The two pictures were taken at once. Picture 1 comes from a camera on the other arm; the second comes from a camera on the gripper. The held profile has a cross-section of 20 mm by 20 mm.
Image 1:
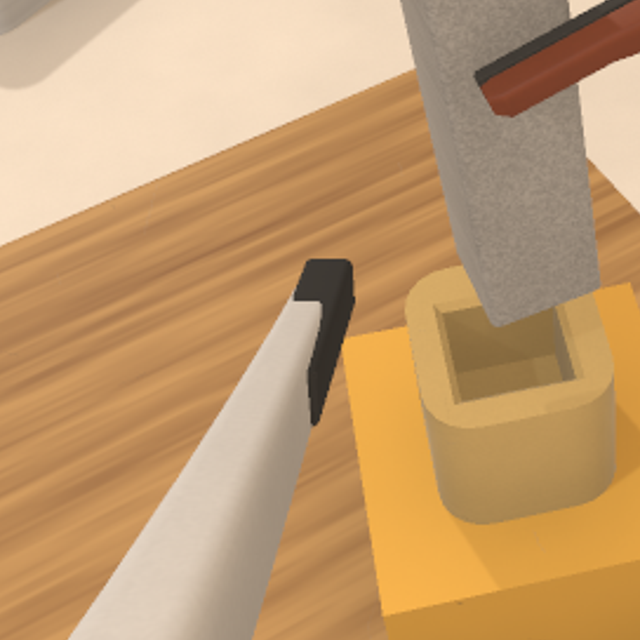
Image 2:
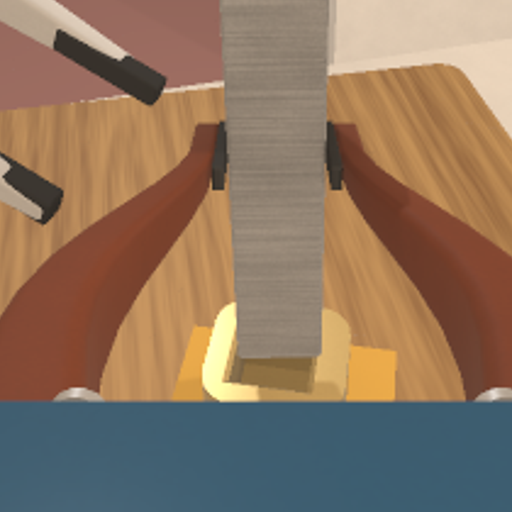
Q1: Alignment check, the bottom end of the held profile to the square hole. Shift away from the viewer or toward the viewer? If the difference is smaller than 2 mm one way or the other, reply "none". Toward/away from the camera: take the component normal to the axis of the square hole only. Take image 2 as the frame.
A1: Away
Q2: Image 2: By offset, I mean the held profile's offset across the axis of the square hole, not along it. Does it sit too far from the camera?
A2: No.
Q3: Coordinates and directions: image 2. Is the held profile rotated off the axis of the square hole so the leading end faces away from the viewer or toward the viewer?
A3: Toward
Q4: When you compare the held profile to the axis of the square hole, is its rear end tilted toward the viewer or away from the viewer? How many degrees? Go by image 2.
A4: Away, 4°
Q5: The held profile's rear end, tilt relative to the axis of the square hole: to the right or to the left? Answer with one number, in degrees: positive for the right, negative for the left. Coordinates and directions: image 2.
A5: 0
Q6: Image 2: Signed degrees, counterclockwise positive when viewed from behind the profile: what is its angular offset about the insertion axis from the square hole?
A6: +9
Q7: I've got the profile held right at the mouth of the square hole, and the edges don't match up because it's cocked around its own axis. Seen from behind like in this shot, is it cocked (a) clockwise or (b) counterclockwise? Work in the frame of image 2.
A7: b
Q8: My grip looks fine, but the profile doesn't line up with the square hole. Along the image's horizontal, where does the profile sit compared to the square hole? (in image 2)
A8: To the right of it.
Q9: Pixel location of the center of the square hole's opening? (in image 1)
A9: (507, 340)
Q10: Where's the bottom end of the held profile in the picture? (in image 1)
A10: (527, 267)
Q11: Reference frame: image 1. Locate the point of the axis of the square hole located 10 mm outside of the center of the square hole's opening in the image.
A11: (503, 304)
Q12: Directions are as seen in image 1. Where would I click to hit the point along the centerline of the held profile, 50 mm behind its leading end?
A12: (490, 52)
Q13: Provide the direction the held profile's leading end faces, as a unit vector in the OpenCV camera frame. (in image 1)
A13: [0.08, 0.65, 0.75]
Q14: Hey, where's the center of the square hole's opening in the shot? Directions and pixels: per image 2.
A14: (273, 351)
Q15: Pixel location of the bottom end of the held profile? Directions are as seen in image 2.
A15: (279, 326)
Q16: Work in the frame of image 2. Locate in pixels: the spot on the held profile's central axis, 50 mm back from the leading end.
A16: (276, 159)
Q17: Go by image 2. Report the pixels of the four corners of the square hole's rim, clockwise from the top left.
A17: (243, 316), (316, 325), (307, 389), (228, 378)
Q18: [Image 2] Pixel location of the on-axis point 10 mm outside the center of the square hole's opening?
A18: (273, 325)
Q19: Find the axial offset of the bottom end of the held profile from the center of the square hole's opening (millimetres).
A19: 16 mm
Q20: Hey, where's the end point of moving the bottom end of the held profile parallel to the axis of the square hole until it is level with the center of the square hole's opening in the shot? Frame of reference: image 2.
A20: (279, 368)
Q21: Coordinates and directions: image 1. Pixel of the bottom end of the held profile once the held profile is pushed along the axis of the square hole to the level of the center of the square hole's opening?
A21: (532, 325)
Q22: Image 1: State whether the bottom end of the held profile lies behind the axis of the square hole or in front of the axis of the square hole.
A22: Behind
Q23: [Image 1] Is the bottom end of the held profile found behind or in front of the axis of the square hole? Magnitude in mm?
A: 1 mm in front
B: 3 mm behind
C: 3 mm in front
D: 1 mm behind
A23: B
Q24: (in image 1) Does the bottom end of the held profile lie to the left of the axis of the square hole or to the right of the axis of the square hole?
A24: Right
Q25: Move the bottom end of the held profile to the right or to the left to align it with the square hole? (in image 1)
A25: Left
